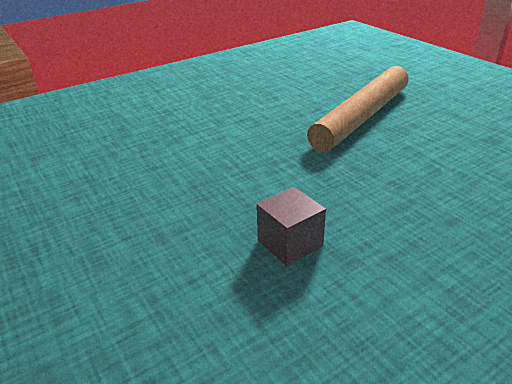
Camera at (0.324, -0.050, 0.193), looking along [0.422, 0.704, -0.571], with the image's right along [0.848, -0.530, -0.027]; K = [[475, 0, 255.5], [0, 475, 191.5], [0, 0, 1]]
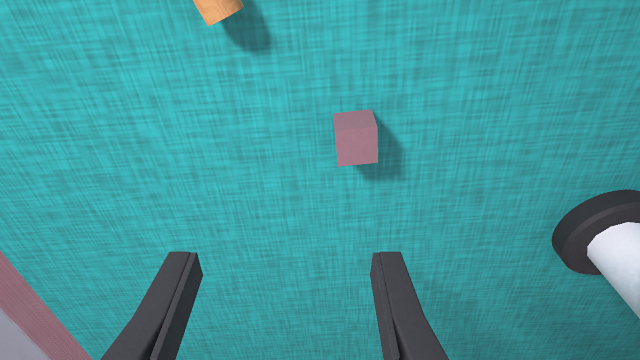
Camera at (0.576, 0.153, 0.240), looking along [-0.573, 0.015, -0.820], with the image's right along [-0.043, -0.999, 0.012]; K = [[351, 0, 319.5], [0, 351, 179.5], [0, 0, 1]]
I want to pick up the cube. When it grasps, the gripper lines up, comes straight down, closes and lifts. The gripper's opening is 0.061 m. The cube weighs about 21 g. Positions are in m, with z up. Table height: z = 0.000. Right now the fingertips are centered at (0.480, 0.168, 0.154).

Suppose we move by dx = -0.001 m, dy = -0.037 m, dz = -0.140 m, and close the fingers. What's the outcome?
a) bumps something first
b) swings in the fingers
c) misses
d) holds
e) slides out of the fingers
c

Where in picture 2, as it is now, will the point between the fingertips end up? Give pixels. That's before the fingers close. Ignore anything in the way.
(353, 106)
